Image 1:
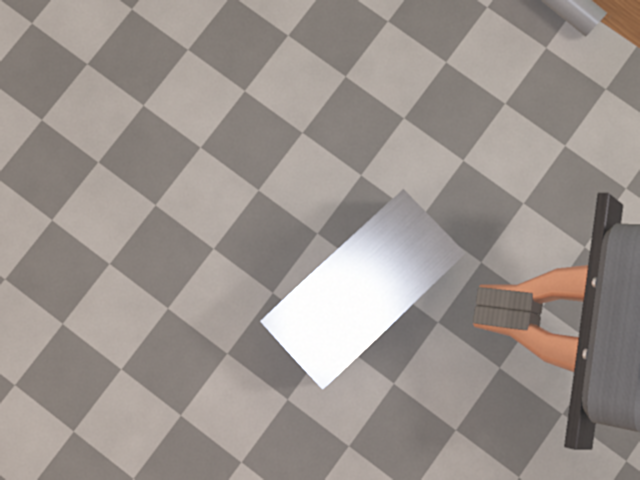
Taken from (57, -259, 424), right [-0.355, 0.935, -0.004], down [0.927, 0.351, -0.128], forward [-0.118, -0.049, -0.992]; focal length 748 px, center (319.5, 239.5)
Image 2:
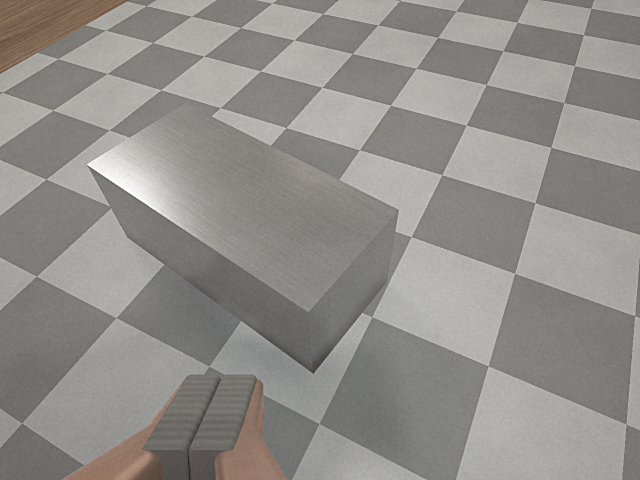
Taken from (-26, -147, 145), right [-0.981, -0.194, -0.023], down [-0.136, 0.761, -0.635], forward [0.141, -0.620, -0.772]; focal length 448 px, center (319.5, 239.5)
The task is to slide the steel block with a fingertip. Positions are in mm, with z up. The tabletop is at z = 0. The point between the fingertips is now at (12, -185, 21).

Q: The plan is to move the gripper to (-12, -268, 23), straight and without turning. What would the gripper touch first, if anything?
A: The steel block
